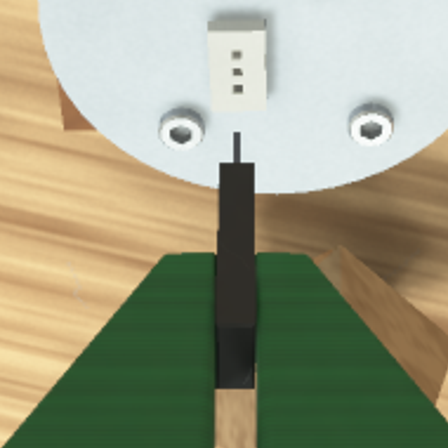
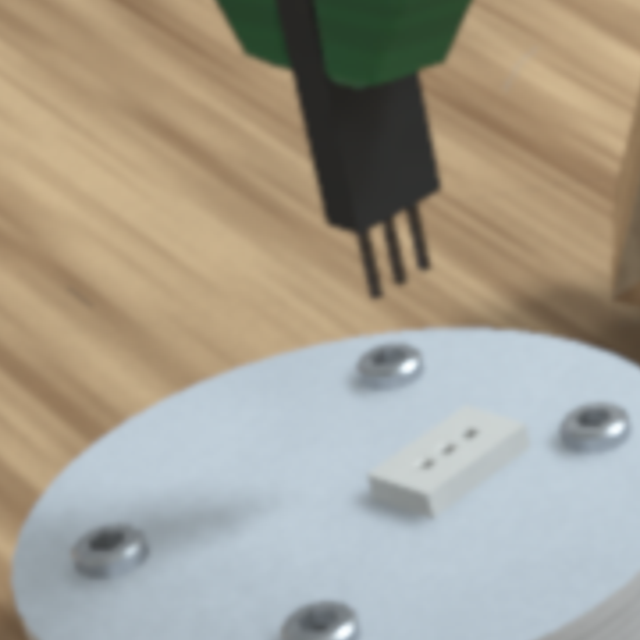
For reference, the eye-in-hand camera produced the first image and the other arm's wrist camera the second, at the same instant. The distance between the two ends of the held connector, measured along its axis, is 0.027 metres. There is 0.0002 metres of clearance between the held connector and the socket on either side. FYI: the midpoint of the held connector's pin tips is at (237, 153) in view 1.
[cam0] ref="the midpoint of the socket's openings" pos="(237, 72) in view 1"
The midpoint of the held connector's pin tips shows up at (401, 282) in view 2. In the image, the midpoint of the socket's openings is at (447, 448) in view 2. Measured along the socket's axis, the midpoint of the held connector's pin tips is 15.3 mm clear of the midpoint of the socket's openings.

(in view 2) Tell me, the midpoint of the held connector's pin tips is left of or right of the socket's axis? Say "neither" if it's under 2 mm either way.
neither

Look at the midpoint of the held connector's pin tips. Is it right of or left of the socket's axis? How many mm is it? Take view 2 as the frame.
left, 1 mm

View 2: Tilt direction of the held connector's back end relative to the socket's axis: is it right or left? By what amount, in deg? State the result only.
right, 1°

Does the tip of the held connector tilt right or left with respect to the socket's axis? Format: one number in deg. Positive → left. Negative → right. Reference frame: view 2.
1

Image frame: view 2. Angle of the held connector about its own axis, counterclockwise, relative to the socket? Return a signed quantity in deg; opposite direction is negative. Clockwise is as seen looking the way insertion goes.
-2

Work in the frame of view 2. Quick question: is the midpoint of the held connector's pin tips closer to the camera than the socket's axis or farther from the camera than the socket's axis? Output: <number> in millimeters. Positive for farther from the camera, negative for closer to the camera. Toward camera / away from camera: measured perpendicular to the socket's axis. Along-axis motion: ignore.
-1

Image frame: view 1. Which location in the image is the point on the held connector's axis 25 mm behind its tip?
(235, 339)

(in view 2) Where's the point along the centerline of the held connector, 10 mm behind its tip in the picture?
(375, 161)

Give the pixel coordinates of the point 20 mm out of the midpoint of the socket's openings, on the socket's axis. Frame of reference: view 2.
(397, 222)

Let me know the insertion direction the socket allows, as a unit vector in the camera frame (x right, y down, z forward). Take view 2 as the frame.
[0.09, 0.82, 0.57]

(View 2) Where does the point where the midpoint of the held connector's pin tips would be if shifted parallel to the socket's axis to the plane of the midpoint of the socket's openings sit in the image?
(439, 453)

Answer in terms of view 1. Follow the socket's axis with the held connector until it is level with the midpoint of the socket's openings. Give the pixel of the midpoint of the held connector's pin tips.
(237, 66)

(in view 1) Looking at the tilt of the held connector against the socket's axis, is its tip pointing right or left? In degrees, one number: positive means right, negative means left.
0
